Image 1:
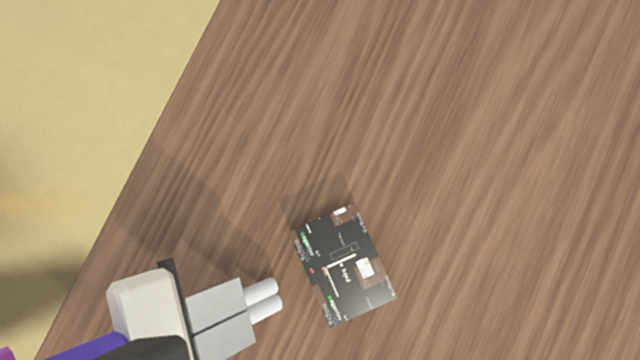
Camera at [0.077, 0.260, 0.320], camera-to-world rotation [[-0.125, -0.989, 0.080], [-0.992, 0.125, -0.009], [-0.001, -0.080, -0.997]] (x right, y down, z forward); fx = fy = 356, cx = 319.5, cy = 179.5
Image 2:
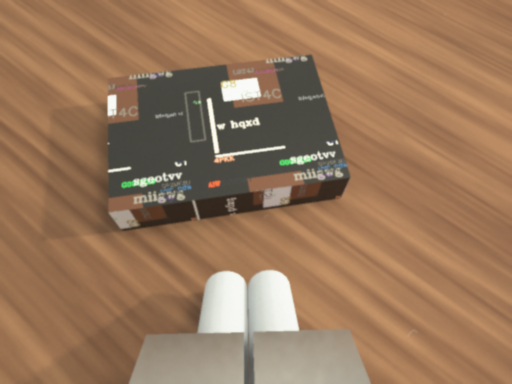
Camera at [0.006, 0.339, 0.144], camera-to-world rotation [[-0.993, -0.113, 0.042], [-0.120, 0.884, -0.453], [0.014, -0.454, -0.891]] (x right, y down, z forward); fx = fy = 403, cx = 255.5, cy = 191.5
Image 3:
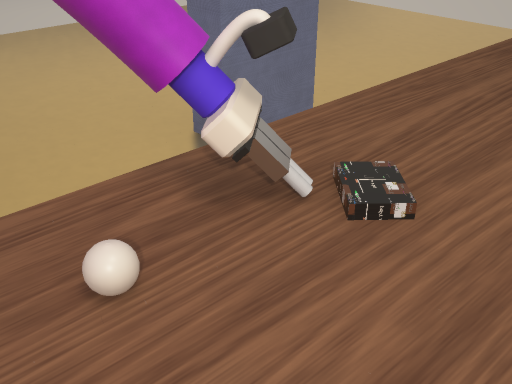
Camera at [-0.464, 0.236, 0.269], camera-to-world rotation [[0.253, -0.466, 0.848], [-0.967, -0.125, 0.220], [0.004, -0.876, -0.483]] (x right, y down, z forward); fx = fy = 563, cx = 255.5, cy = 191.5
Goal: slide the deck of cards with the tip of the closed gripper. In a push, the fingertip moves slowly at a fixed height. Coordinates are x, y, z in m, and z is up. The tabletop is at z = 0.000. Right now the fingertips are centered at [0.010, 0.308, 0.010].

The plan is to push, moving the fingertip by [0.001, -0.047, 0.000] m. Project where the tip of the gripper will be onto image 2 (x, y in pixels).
[261, 167]

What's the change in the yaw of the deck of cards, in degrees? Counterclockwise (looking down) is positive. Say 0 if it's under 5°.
8
